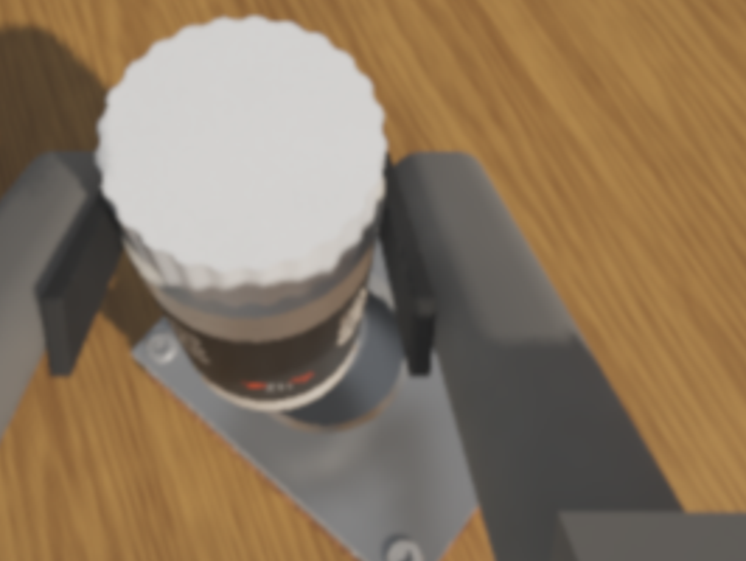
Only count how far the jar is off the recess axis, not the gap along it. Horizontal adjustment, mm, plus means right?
9 mm
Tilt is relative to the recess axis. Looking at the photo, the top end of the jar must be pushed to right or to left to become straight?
left
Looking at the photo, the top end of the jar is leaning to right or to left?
right
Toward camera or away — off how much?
2 mm toward the camera.
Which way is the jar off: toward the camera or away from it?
Toward the camera, 2 mm.
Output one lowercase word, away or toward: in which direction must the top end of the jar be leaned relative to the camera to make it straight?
away
